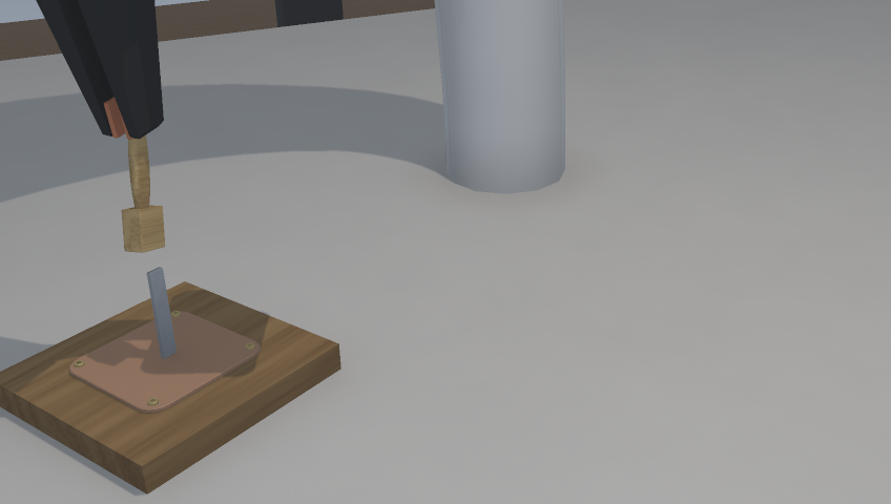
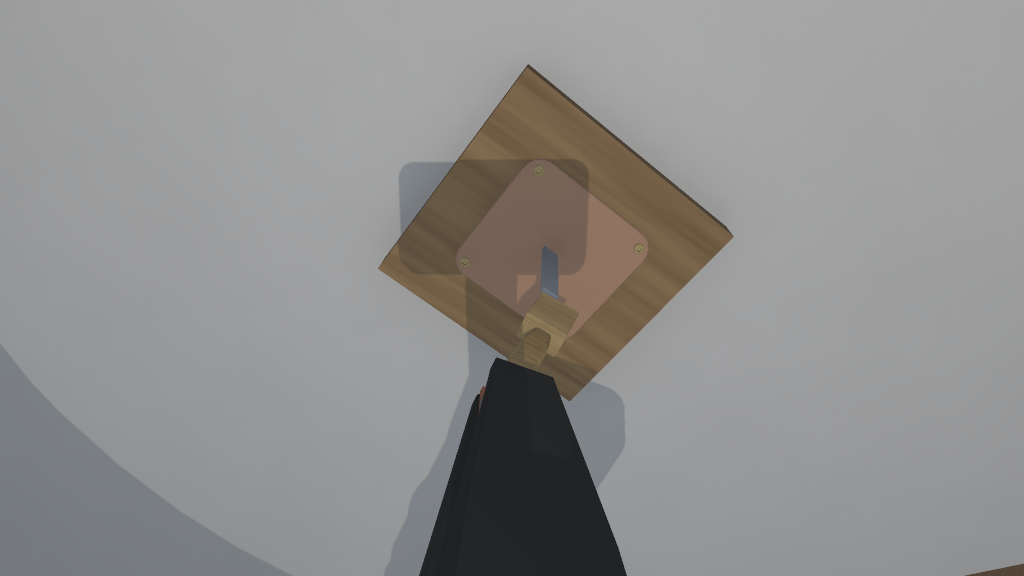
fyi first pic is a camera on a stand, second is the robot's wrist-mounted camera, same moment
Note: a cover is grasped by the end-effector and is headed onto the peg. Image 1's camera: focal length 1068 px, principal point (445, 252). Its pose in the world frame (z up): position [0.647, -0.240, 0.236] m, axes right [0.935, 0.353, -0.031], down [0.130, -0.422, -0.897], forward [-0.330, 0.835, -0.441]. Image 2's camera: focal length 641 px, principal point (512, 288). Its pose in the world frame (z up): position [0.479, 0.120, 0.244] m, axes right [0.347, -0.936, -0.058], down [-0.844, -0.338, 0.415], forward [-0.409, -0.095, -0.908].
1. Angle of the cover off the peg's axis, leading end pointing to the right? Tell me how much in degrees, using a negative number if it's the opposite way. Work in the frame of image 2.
15
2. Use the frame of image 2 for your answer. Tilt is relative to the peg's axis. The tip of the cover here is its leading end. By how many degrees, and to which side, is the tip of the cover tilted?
15° to the right
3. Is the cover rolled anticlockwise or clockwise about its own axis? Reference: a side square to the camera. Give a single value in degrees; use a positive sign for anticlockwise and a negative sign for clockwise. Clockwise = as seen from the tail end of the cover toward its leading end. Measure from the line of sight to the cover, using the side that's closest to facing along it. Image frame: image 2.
3
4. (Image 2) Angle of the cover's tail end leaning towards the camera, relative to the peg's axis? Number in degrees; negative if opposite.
1
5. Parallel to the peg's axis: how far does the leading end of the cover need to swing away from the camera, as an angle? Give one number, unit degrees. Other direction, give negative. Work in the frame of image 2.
-1
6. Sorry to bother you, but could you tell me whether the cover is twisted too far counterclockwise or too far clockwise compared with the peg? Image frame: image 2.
Counterclockwise
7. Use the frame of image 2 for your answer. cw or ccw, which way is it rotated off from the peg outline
ccw
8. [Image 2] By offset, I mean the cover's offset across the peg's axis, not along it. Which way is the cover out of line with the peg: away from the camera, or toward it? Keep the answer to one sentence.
It is out of line away from the camera.
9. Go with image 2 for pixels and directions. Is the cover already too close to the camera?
No
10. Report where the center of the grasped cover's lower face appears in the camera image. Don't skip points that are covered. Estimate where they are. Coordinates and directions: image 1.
(145, 249)
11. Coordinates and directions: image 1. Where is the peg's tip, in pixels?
(154, 269)
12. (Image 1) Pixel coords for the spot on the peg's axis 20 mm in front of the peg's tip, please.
(147, 226)
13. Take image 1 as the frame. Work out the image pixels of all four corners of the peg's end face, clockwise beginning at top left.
(147, 272), (159, 266), (161, 267), (149, 272)
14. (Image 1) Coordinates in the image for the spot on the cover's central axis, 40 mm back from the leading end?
(138, 151)
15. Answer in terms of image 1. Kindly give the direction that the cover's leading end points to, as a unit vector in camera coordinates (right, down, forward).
[0.02, 0.98, 0.19]
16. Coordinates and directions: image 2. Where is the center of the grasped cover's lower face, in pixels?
(555, 312)
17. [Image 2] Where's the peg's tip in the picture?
(549, 294)
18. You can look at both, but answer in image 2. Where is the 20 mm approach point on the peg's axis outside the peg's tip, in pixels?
(549, 320)
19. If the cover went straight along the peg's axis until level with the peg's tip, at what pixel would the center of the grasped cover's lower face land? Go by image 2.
(555, 299)
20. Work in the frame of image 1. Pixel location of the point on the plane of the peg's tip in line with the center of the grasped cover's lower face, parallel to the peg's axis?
(149, 272)
